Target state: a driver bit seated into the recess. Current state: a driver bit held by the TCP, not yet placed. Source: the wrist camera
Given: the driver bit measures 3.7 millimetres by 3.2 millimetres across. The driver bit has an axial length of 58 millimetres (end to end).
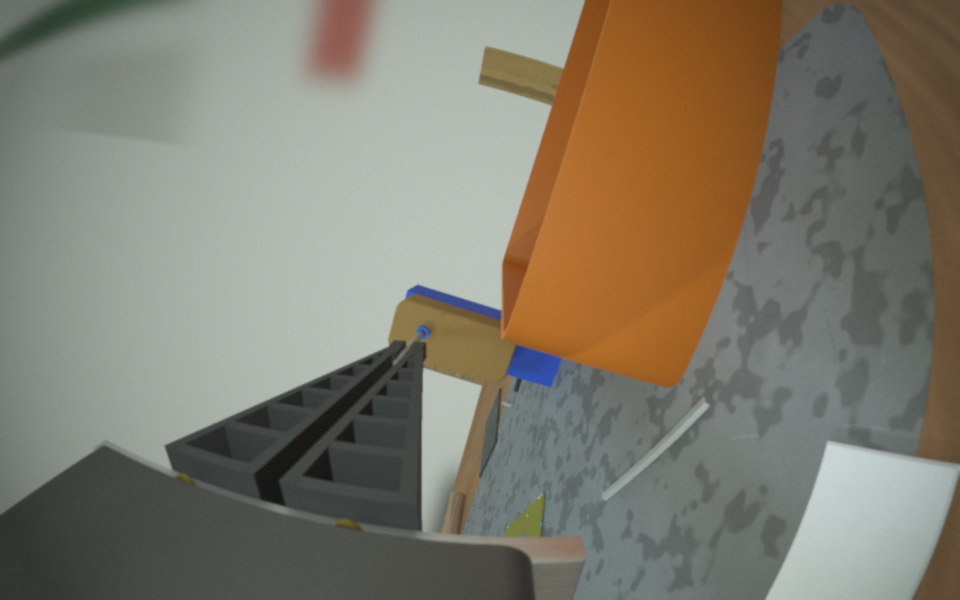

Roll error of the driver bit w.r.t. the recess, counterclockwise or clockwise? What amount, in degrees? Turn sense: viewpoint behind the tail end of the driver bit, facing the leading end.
Unclear from this view: probably between 2 deg counterclockwise and 40 deg counterclockwise. I'd look again from closer, or from another side.
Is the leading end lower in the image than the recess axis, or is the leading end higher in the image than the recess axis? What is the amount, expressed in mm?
higher, 1 mm
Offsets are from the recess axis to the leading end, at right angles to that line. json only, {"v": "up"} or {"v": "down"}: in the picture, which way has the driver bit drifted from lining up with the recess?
{"v": "up"}
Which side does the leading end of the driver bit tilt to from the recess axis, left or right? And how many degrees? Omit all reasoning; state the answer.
0 deg
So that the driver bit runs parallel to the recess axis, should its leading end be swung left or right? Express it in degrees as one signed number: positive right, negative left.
0
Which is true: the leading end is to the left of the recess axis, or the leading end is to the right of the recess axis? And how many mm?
0 mm
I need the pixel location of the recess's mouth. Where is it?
[422, 333]
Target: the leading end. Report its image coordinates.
[420, 334]
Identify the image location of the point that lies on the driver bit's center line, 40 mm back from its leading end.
[405, 352]
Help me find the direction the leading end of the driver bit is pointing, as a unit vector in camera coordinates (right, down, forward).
[0.01, -0.13, 0.99]
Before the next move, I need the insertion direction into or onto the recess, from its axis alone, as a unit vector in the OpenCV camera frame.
[0.02, -0.16, 0.99]
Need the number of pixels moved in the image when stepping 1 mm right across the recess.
1.7
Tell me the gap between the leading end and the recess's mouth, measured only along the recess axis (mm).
6 mm
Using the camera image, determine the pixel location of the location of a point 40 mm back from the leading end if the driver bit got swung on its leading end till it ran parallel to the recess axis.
[405, 354]
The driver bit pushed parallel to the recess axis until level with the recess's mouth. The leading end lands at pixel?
[422, 331]
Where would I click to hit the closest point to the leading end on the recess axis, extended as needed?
[420, 335]
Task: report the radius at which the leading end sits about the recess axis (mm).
1 mm
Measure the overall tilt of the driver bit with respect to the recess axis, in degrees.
1 deg
